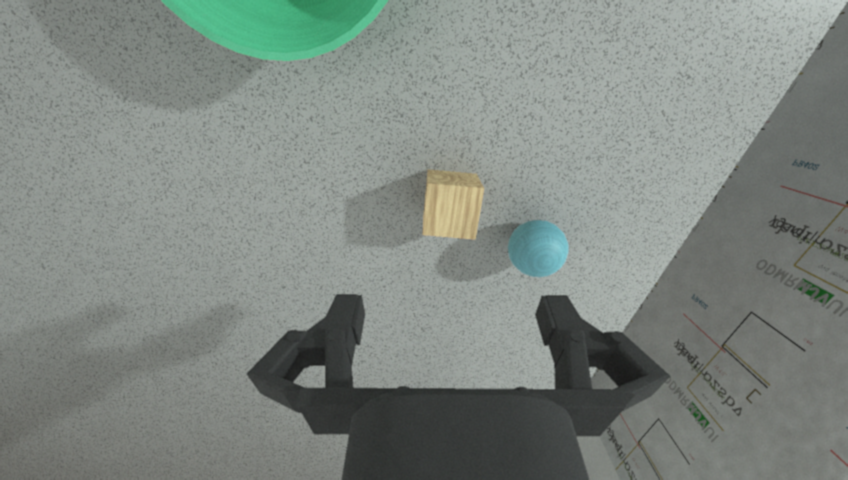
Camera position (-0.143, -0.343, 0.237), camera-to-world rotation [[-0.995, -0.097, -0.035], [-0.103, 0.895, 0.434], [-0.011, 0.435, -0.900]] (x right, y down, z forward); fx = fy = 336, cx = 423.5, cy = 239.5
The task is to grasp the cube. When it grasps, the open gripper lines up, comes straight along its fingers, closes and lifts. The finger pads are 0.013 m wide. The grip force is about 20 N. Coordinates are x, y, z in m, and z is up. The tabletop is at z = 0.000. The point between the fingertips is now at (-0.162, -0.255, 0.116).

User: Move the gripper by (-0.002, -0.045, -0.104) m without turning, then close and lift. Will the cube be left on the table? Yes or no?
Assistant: Yes

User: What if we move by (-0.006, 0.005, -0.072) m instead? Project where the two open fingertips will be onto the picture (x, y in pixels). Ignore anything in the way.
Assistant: (392, 243) and (511, 243)

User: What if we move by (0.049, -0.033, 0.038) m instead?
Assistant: (173, 276) and (436, 277)

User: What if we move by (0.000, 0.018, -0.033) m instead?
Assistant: (374, 293) and (512, 294)

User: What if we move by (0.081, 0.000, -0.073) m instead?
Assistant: (254, 221) and (375, 222)

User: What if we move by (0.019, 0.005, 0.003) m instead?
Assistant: (319, 313) and (494, 314)

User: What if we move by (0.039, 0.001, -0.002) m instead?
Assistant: (276, 296) and (448, 297)

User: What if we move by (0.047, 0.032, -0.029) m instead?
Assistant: (286, 312) and (424, 312)
